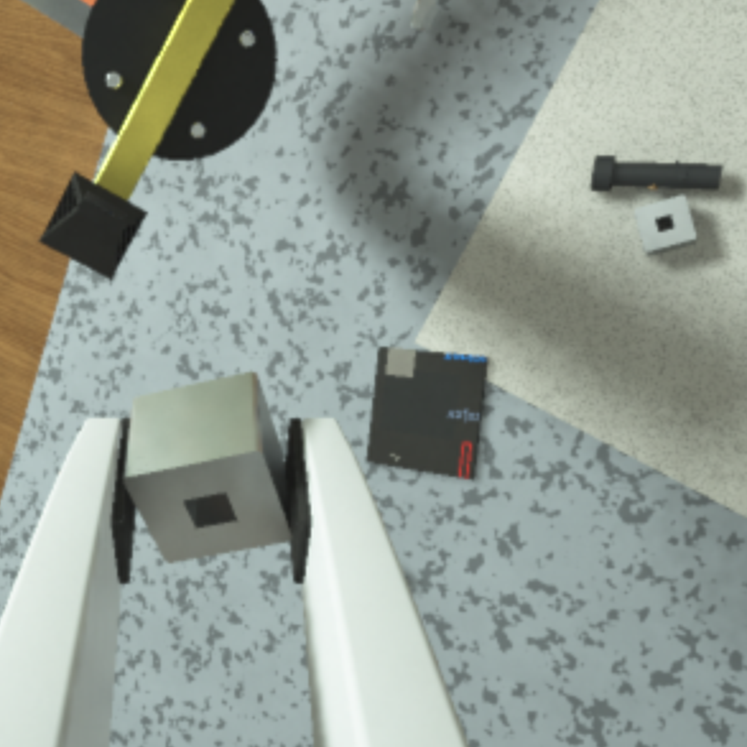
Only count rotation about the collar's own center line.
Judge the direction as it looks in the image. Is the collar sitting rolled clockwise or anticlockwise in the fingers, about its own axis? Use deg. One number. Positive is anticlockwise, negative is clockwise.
16.2
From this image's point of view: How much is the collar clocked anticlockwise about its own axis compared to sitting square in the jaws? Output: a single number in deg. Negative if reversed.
16.2
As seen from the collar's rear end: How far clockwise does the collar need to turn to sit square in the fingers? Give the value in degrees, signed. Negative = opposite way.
16.2
